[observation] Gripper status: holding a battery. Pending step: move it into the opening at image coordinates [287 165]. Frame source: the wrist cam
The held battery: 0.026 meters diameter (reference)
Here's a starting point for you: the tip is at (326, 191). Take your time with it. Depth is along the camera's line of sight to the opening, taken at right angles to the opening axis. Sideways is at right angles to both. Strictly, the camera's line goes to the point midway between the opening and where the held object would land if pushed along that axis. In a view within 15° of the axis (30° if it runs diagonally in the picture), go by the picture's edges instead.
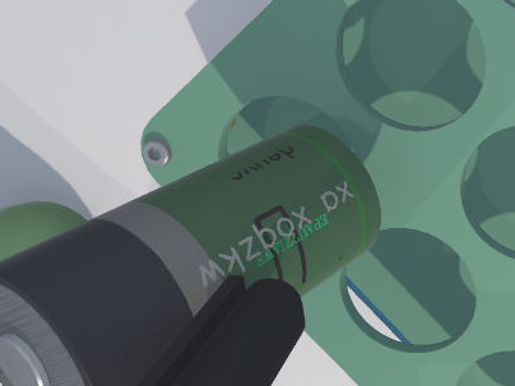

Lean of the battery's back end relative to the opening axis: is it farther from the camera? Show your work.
Tip at (326, 191)
50 mm back along its center line: (28, 363)
If it were straight, that would be at (134, 354)
The difference has a component of 109.6 px farther from the camera
At about 6.46 px/mm, that's 109.6 / 6.46 = 17.0 mm
Its back end leans asin(17.0 / 50) = 20° that way, so its tip points closer to the camera
So: Yes
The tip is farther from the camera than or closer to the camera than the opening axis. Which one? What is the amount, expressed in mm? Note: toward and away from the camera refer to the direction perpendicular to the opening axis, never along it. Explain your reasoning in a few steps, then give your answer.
Tip at (326, 191), opening at (287, 165)
Gap along the axis ≈ 10.0 mm
Pushed straight in, it lands at (349, 171)
Its miss has a component of 43.0 px closer to the camera
Scale that way ≈ 4.59 px/mm
Offset = 43.0 / 4.59 = 9.4 mm
So: Closer, 9.4 mm
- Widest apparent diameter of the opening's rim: 149 px
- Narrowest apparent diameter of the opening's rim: 126 px
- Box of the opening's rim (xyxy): [218, 95, 357, 232]
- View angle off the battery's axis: 54 deg
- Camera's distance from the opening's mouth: 16.1 cm
